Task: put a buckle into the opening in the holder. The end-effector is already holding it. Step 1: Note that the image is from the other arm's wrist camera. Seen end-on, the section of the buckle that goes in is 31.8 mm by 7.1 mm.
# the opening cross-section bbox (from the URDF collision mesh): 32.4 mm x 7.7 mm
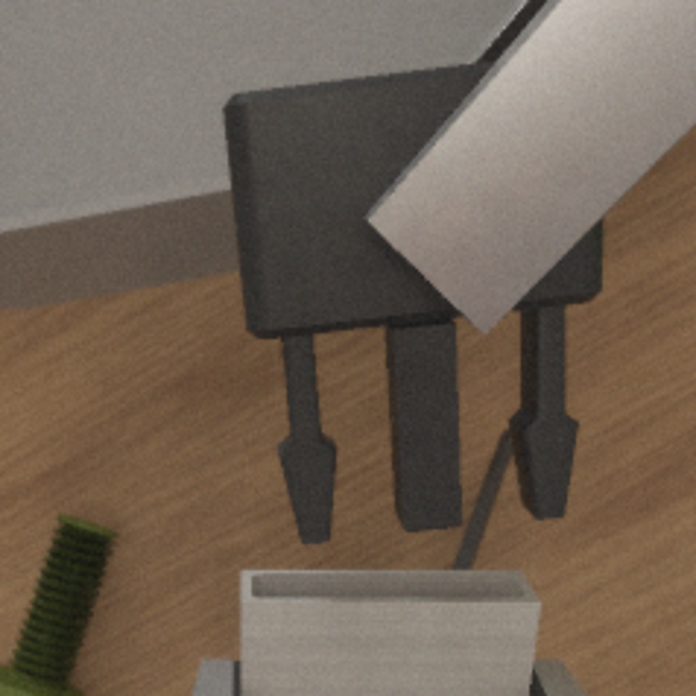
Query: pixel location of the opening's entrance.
(385, 585)

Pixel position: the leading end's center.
(427, 522)

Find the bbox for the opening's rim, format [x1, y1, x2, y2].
[250, 573, 527, 598]

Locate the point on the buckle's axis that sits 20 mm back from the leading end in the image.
(419, 337)

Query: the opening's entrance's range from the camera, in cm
12.7 cm

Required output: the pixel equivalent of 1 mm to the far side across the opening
3.2

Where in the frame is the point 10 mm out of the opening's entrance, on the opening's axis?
(390, 506)

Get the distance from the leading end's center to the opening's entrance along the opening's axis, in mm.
10

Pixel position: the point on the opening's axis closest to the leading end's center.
(390, 506)

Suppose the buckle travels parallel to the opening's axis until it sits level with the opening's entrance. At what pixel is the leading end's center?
(421, 604)

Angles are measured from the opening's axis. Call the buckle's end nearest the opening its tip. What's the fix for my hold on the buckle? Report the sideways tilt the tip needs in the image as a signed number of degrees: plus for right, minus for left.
-7°

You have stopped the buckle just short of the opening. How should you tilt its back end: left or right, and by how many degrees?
Right, 7°

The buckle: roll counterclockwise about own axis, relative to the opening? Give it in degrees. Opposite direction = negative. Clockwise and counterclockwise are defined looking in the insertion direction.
0

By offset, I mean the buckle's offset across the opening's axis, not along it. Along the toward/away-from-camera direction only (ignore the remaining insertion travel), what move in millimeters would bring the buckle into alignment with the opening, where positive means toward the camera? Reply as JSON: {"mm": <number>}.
{"mm": -5}

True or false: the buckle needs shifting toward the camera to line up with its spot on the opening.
False

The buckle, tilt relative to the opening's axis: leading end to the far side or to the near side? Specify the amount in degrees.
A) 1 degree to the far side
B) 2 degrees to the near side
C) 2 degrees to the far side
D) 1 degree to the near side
B

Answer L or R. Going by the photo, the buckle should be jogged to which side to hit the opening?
L

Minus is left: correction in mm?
-4 mm

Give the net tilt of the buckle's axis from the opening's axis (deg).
7
